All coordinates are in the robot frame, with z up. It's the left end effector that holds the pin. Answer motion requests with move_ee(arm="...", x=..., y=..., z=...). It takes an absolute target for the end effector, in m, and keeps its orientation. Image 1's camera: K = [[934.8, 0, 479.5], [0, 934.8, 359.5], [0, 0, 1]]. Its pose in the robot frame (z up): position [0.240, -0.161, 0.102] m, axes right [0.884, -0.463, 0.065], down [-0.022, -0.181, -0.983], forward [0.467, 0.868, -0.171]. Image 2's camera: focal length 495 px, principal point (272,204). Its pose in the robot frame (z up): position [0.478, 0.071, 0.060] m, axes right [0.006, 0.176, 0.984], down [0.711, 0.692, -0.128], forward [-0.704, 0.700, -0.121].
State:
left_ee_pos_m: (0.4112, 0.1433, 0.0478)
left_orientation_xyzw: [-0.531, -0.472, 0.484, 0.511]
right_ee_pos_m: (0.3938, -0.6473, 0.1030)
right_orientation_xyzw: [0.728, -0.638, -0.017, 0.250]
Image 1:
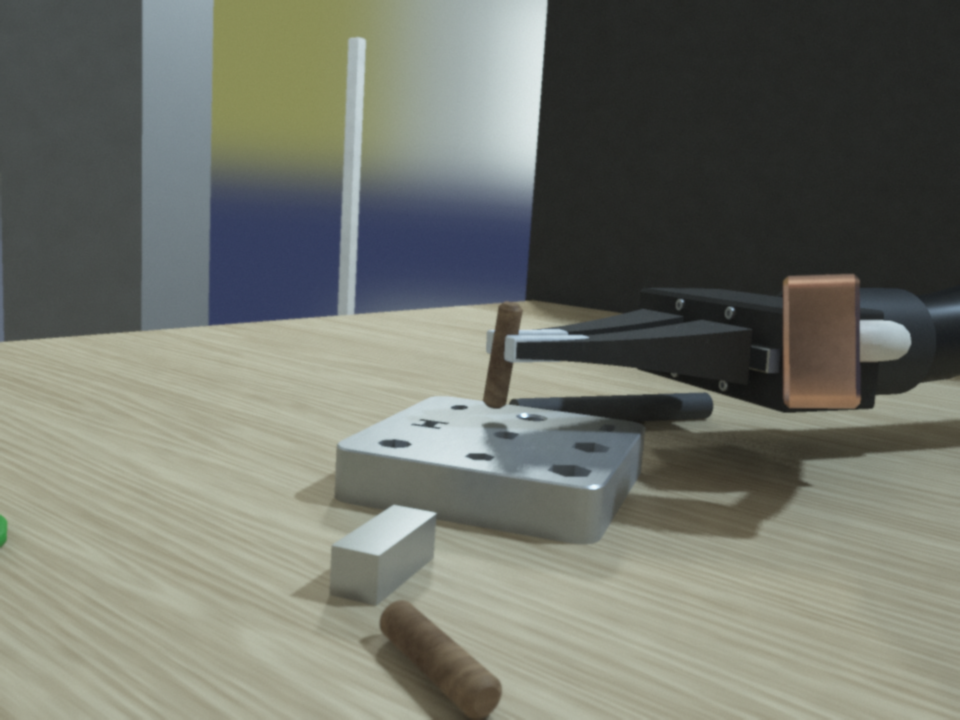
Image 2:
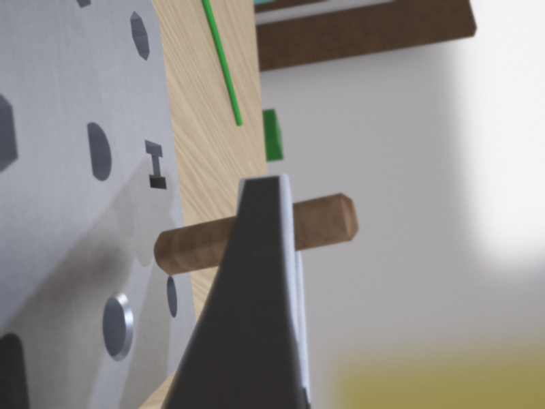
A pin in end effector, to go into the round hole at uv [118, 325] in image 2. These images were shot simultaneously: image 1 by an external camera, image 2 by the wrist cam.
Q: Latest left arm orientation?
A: [-0.531, -0.472, 0.484, 0.511]
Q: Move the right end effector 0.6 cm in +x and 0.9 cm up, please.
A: move_ee(arm="right", x=0.3998, y=-0.6473, z=0.1120)
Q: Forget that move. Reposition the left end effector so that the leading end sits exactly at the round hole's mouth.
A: move_ee(arm="left", x=0.4281, y=0.1422, z=0.0427)
